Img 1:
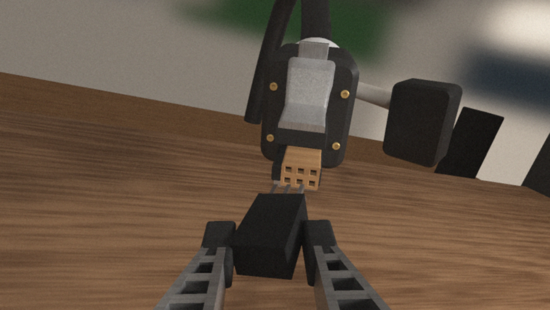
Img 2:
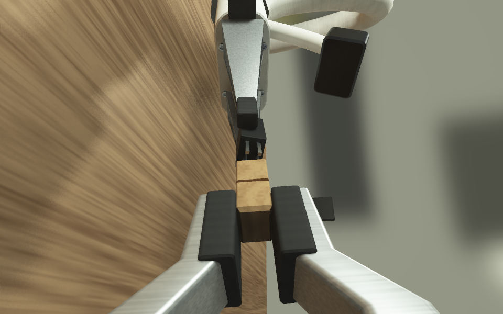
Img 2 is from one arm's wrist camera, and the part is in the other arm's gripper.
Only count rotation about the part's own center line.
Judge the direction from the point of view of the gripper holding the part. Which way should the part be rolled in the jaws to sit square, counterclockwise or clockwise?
Clockwise
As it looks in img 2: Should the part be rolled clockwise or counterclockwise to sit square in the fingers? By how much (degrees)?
Counterclockwise, 10.5°
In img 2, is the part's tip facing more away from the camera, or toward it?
Toward
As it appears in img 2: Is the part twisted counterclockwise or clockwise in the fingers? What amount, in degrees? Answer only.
Clockwise, 10.5°
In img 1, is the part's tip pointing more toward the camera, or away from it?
Away
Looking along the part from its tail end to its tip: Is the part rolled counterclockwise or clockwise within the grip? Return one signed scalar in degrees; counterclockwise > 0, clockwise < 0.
10.5
